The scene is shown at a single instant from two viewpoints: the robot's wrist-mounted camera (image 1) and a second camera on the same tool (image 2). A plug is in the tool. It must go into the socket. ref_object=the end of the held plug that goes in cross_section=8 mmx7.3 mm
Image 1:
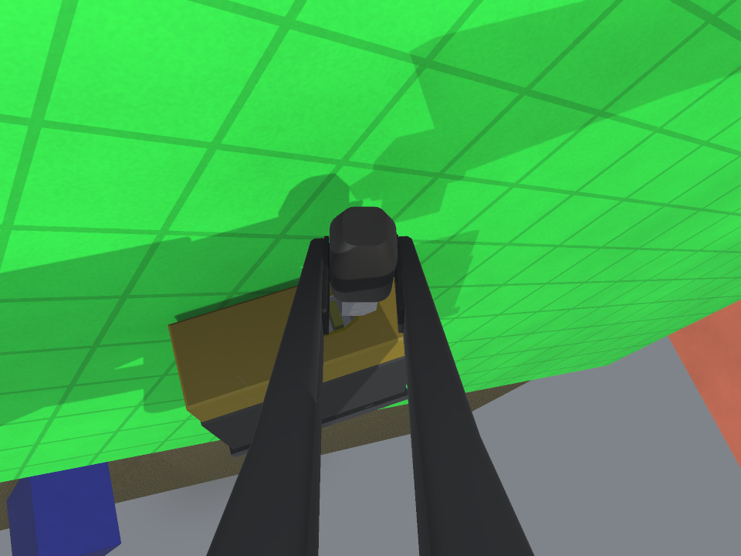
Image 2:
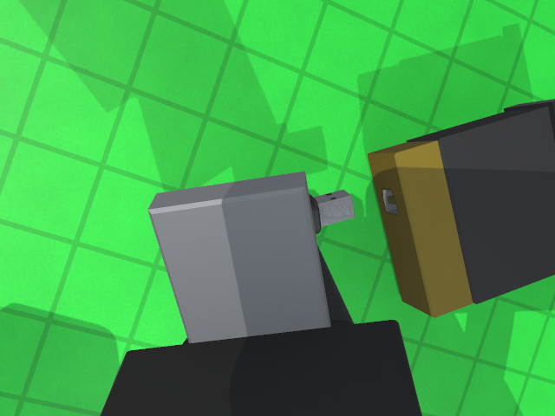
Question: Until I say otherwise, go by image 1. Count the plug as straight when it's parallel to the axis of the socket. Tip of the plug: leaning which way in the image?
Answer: Left
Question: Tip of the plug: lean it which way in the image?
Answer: Right
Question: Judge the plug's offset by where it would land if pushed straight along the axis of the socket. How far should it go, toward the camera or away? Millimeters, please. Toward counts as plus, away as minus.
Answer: -3.1 mm
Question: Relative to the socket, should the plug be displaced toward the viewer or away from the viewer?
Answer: Away from the viewer
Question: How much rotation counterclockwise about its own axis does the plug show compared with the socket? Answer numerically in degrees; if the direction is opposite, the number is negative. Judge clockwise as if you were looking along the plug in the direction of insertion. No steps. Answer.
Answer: -17
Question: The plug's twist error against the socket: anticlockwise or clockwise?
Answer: The twist error is clockwise.
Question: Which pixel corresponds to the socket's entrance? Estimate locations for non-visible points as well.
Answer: x=335, y=312
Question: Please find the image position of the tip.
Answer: x=358, y=298
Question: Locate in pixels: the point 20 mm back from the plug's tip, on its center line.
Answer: x=362, y=257
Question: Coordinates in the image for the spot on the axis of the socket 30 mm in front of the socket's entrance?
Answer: x=328, y=259
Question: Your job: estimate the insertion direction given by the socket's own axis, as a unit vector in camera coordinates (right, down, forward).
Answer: [-0.01, 0.40, 0.92]
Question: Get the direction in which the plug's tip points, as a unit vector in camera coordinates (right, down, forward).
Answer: [-0.05, 0.41, 0.91]
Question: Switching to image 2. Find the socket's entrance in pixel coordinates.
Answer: x=389, y=201
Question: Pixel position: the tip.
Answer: x=348, y=202
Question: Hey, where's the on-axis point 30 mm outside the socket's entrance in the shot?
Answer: x=306, y=228
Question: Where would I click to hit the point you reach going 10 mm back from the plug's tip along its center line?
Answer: x=319, y=210
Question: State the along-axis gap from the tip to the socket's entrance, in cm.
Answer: 1.57
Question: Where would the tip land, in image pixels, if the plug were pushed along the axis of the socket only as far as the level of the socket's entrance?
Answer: x=392, y=188
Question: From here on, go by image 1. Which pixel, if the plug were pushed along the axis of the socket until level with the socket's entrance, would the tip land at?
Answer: x=359, y=322
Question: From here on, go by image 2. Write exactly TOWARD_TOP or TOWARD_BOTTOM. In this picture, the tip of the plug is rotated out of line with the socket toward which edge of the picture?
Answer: TOWARD_BOTTOM
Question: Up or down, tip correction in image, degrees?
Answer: Up 2°
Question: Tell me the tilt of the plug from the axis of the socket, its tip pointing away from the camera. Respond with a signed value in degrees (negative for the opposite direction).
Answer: 0
